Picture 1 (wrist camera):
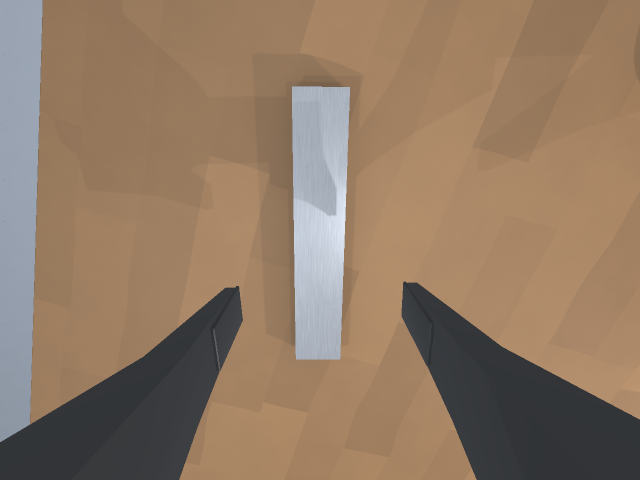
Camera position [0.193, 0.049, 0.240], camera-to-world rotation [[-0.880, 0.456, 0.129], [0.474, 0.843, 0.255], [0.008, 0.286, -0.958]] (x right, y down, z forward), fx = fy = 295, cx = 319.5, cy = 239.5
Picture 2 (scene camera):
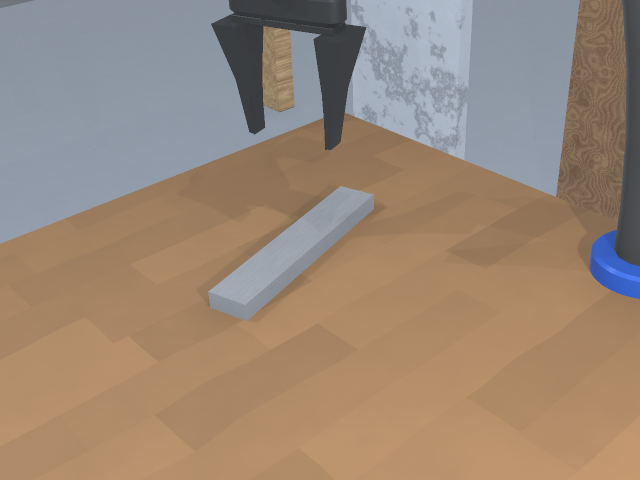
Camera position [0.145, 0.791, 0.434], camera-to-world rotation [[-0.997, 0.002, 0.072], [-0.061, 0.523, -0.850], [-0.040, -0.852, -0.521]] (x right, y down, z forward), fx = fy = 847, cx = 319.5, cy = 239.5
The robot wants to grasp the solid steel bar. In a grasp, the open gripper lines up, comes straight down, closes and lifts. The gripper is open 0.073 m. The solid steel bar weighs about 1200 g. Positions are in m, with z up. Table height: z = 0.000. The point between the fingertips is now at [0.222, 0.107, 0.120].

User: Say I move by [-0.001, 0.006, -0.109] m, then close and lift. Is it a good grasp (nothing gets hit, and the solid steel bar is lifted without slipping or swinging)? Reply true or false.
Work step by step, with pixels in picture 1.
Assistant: Open fingertips: [279, 242] and [368, 240]
Their height above the table: 0.011 m
Way in: clear.
The fingers overlap it by 0.006 m from their tips.
Width at the pads: 0.040 m
Once gripped, the pads press on it head-on.
Weight: about 1200 g
Center of mass: [319, 238], 0.002 m horizontally from the middle of where it's gripped
The pads can hold that.
Answer: true
